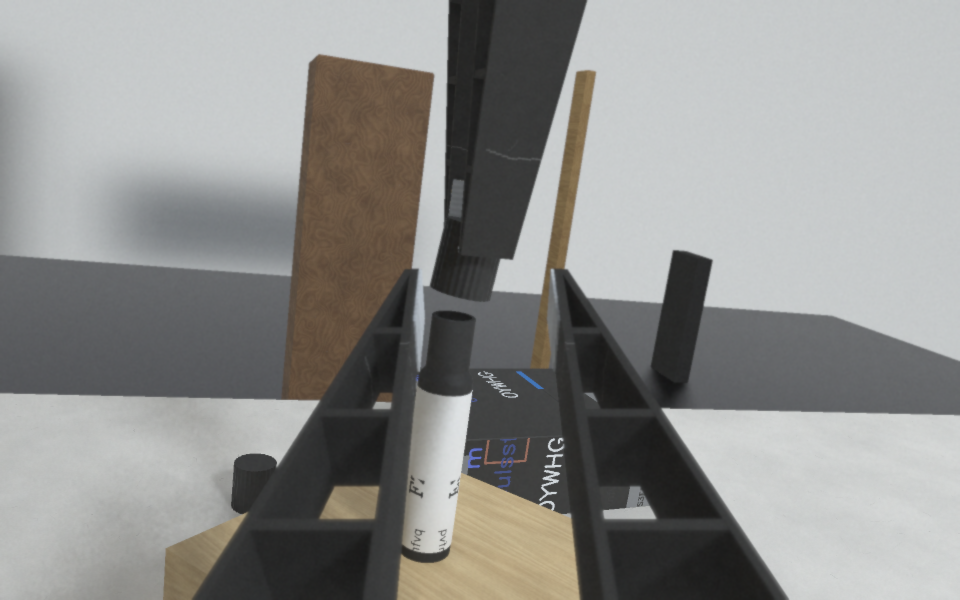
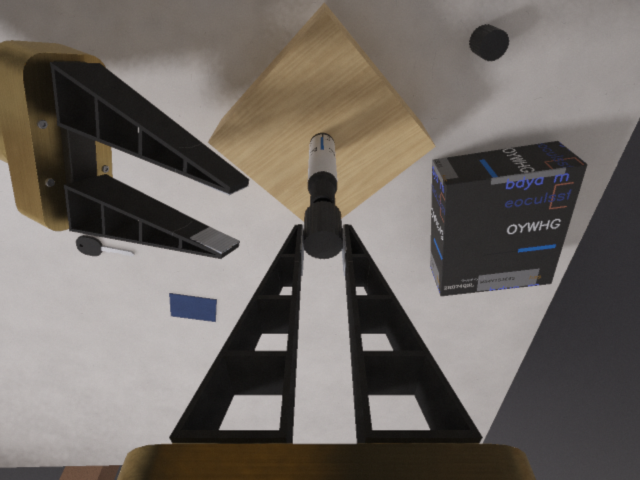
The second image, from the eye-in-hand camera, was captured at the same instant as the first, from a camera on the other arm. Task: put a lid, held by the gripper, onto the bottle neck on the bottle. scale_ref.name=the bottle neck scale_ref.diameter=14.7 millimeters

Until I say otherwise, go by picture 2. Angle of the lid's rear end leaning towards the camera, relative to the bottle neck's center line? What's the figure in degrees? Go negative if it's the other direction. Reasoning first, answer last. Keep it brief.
If it were straight, the lid would be seen about 34° from end-on
It's seen about 41° from end-on
Its rear end leans 41 - 34 = 7° farther from the camera, so its leading end points closer to the camera
Answer: -7

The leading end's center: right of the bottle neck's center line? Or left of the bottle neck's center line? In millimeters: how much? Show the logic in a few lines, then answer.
Leading end at (322, 215), bottle neck at (322, 206)
Gap along the axis ≈ 8.0 mm
Pushed straight on, it lands at (322, 207)
Its miss has a component of 0.1 px left
Scale that way ≈ 1.76 px/mm
Offset = 0.1 / 1.76 = 0.1 mm
Answer: Left, 0.1 mm
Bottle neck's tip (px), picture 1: (454, 315)
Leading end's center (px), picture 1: (459, 292)
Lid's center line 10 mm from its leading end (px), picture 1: (467, 263)
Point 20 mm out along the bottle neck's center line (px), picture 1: (461, 256)
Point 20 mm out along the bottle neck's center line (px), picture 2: (323, 227)
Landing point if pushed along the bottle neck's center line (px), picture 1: (456, 316)
